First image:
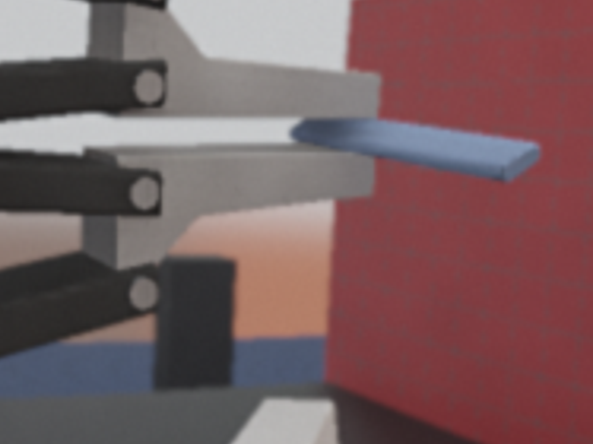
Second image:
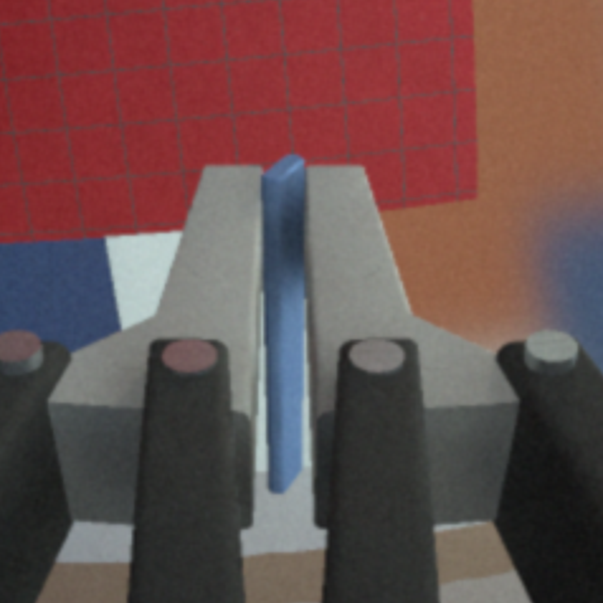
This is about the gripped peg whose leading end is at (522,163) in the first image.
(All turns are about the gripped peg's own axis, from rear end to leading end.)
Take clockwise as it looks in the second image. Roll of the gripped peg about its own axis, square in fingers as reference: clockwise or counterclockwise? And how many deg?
28° clockwise

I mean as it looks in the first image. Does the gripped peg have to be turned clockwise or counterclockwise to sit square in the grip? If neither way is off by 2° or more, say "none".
Clockwise
